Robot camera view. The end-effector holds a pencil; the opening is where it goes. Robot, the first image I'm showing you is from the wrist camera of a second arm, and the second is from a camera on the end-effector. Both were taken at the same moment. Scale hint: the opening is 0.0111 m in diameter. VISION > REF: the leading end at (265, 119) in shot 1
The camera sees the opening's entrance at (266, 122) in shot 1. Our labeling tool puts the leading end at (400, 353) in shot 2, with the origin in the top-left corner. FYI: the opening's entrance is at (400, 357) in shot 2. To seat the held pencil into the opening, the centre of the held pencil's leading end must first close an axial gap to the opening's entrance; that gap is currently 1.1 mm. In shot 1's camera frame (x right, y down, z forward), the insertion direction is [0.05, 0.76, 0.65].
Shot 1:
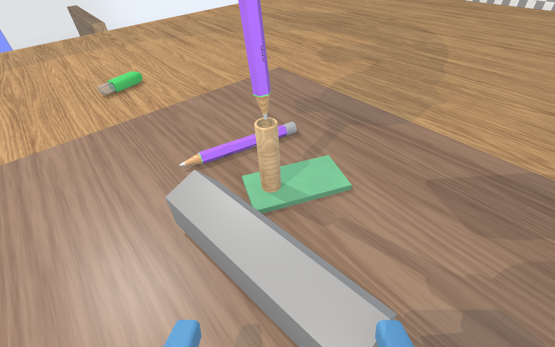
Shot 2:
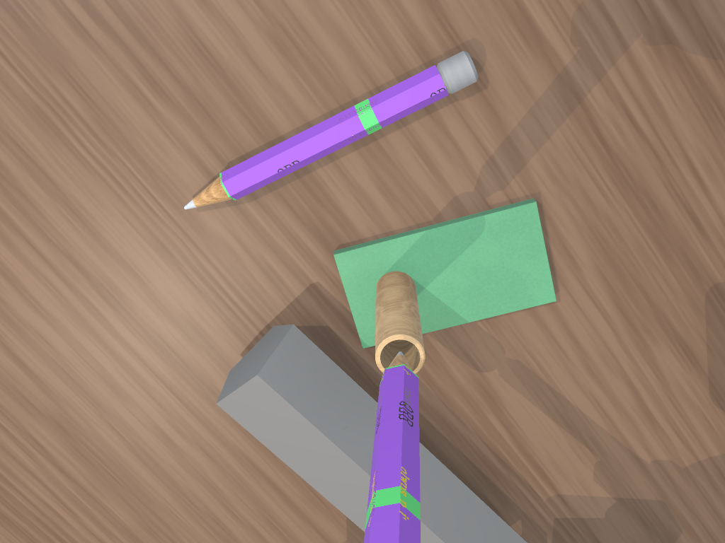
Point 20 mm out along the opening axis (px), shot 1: (263, 90)
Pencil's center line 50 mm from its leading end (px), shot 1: (253, 27)
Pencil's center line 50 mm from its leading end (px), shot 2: (395, 458)
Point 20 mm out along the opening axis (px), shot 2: (402, 394)
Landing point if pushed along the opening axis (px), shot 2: (400, 351)
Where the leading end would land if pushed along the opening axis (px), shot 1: (265, 121)

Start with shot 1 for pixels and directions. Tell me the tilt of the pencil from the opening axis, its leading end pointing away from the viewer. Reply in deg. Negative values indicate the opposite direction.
-1.4

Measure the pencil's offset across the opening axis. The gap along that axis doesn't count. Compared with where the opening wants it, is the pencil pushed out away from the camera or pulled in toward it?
Pushed out

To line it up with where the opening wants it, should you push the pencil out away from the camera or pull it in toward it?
Pull in

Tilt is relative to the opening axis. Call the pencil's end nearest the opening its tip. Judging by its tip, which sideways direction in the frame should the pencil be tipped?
Left
